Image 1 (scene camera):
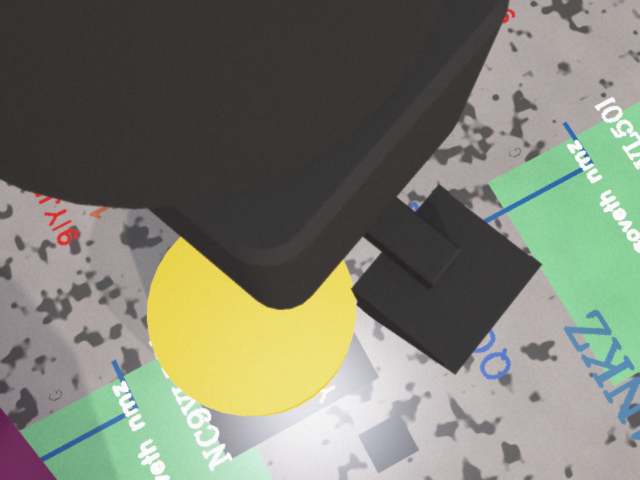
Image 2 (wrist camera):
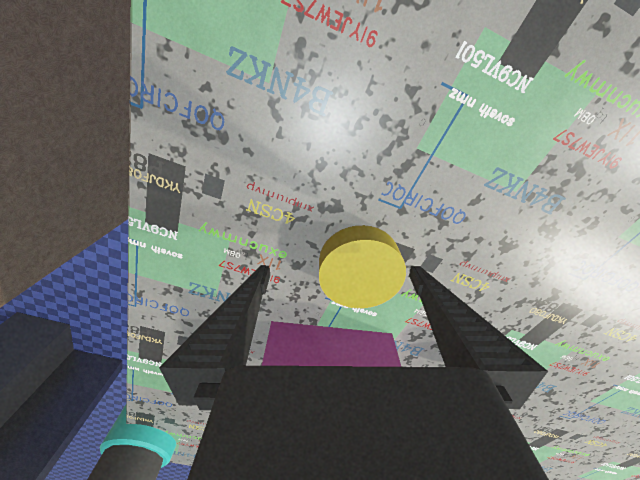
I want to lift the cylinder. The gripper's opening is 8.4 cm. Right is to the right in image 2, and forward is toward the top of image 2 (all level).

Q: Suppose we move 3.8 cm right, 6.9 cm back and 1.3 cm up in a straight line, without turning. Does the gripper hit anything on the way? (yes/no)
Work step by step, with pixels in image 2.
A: Path of the gripper's tip: [339, 270] to [390, 360]
Height above the table: 4.1 cm to 5.3 cm
Nothing is in the way.
Answer: no
